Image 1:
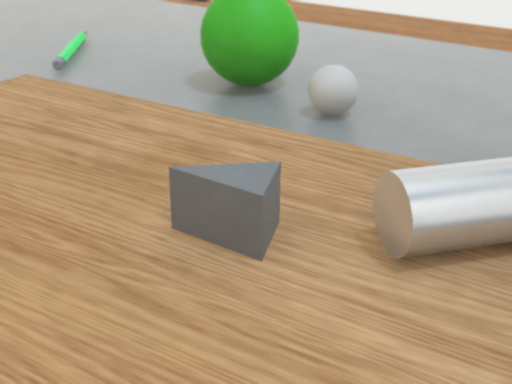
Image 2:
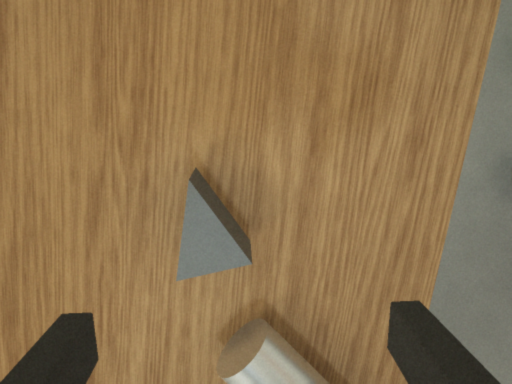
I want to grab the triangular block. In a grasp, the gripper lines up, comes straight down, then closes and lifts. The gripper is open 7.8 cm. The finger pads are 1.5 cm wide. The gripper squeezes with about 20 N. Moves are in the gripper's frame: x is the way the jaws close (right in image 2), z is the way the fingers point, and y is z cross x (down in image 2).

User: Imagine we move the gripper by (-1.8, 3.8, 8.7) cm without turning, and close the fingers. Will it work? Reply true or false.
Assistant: false

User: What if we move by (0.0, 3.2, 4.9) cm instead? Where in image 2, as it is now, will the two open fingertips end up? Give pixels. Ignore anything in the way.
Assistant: (147, 333) and (339, 326)

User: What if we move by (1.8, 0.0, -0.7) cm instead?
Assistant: (161, 350) and (469, 337)

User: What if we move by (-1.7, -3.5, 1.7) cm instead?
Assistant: (42, 194) and (317, 187)

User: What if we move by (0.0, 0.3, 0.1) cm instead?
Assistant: (98, 342) and (386, 331)

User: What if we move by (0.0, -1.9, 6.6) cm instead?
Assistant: (146, 200) and (333, 195)
